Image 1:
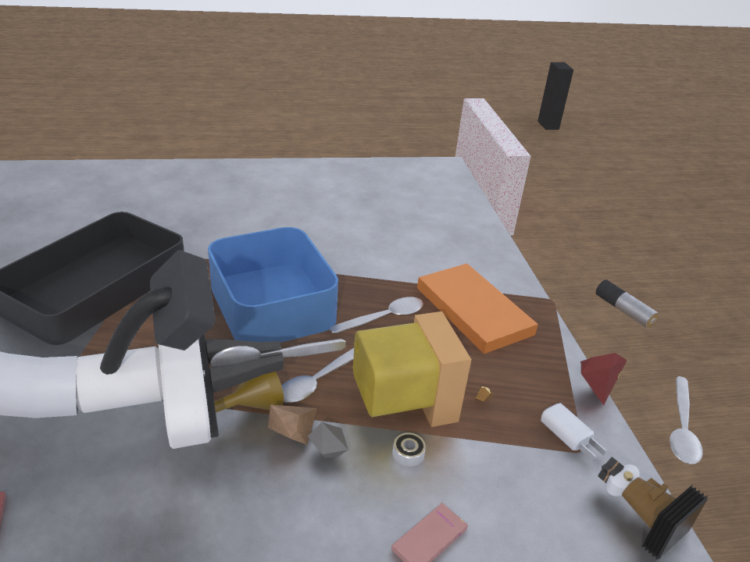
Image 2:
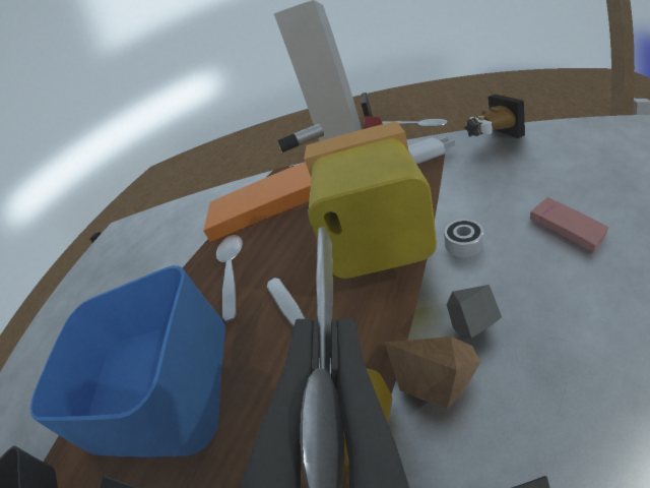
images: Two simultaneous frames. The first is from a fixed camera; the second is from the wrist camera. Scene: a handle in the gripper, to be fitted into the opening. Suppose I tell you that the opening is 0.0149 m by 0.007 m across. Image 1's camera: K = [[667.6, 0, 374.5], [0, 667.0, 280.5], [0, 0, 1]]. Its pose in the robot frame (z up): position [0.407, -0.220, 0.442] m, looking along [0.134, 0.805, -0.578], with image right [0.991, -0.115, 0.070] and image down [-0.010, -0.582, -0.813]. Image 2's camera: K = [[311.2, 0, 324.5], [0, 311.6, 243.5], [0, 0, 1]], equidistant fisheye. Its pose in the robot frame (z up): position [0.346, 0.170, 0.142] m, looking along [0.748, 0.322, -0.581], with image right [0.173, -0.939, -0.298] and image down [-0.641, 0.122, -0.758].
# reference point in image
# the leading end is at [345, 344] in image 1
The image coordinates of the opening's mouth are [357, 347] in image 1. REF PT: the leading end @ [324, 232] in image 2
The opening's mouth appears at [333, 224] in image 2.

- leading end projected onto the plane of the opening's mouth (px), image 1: [356, 342]

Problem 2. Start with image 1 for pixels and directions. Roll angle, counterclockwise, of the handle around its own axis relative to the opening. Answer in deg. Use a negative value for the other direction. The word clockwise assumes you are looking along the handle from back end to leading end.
4
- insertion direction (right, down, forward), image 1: [0.95, -0.12, 0.28]
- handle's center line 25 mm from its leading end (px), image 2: [324, 267]

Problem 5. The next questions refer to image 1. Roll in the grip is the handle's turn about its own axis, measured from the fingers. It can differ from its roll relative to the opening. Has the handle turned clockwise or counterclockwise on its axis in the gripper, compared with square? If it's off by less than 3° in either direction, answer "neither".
counterclockwise
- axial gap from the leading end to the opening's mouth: 10.4 mm
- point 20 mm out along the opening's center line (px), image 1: [335, 351]
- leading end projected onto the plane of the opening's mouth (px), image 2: [324, 219]
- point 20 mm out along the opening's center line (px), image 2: [334, 249]

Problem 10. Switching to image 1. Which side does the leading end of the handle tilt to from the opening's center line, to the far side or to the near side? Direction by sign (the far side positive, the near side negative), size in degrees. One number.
0
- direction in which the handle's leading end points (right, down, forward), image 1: [0.95, -0.12, 0.28]
